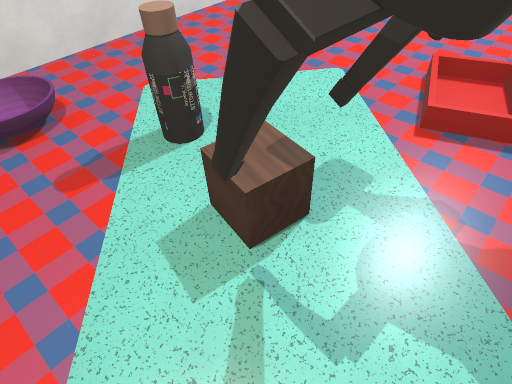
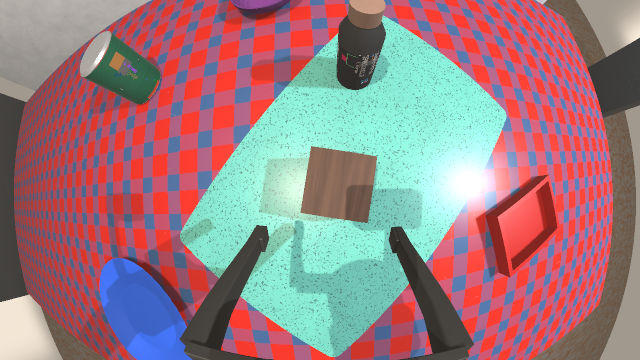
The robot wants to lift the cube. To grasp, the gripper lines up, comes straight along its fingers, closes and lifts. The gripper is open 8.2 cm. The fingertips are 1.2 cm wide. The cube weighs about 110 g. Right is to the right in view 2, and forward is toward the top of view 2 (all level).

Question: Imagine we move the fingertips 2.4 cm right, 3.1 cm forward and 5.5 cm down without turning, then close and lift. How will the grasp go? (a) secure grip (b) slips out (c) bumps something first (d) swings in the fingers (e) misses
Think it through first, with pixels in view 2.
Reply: Open fingertips: (310, 188) and (399, 188)
Their height above the table: 4.1 cm
Way in: a finger hits the cube at (301, 206).
Answer: c
